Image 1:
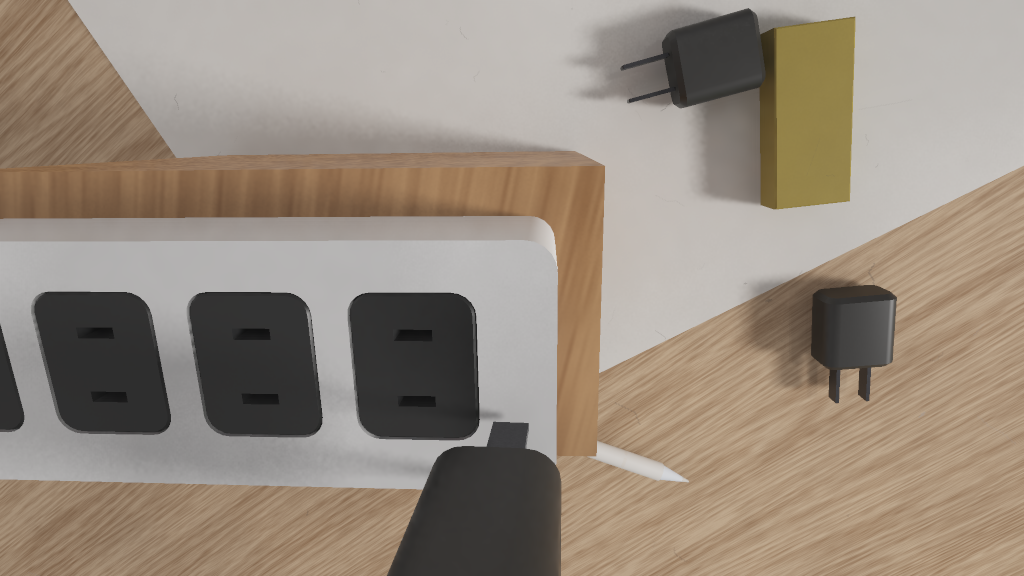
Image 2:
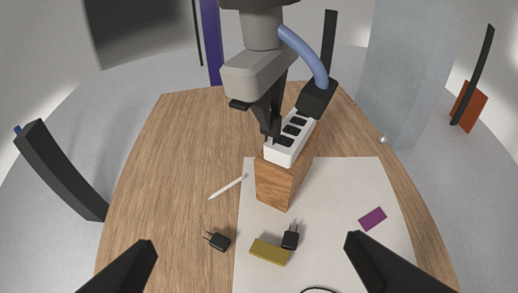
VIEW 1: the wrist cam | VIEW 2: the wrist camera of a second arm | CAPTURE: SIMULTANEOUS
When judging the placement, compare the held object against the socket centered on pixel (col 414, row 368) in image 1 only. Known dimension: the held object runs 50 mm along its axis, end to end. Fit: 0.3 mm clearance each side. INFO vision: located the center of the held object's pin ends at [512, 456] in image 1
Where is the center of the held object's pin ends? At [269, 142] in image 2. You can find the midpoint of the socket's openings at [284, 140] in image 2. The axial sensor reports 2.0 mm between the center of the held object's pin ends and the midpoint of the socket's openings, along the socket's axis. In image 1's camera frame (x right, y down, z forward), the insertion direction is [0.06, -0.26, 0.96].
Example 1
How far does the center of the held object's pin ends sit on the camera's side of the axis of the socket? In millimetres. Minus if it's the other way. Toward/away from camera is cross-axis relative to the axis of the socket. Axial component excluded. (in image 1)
-10.2
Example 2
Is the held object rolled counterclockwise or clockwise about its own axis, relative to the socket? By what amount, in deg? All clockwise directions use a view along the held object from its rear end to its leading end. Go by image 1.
0.3° counterclockwise
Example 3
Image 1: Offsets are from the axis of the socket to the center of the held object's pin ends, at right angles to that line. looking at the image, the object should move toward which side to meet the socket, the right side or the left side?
the left side
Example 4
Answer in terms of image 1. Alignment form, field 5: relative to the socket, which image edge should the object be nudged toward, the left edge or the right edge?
Left edge
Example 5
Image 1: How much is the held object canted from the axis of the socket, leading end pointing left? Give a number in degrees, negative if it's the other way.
-2.5
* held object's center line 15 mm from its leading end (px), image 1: [501, 510]
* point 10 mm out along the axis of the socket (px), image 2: [284, 135]
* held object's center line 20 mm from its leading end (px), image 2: [270, 132]
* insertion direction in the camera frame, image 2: [0.01, 0.71, 0.70]
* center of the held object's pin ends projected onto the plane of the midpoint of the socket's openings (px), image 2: [269, 143]
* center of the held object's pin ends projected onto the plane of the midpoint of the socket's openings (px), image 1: [512, 450]
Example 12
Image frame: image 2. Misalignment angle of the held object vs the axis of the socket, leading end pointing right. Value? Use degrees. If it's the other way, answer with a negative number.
-0.6
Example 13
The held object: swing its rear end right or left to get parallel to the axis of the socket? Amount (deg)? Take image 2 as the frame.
0.6° left
